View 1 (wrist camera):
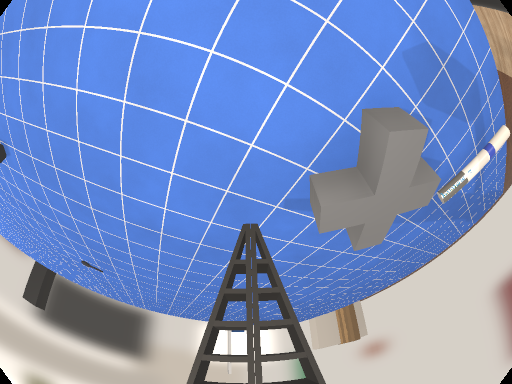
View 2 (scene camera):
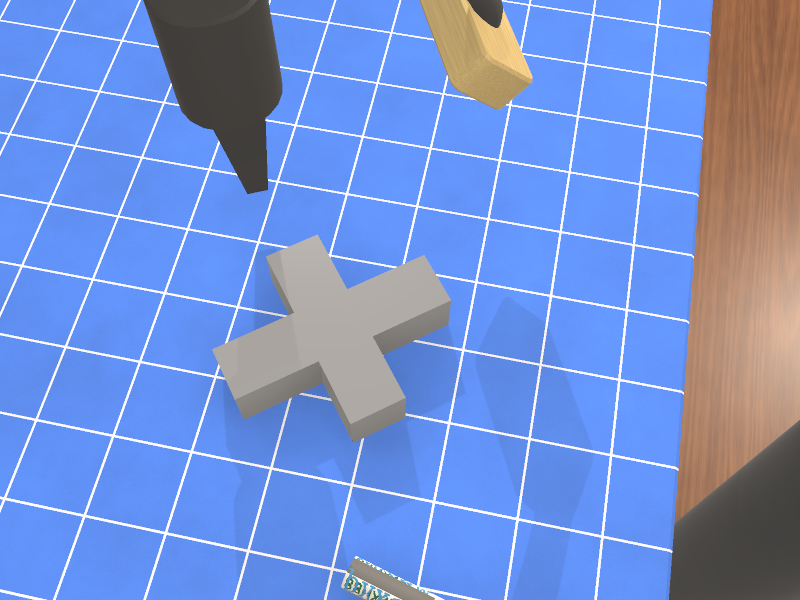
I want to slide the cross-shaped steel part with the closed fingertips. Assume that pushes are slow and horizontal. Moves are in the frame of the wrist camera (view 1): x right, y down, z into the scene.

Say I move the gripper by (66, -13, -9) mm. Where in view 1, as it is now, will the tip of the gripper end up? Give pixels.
(347, 209)

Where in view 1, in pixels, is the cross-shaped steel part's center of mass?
(378, 191)

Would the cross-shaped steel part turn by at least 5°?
No.

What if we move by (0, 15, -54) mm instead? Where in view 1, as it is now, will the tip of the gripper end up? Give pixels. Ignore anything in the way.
(247, 285)

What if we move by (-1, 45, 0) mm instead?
(248, 287)

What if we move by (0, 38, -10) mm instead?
(250, 285)

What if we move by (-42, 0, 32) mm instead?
(203, 220)

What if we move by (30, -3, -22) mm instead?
(301, 230)

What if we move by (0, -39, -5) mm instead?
(250, 170)
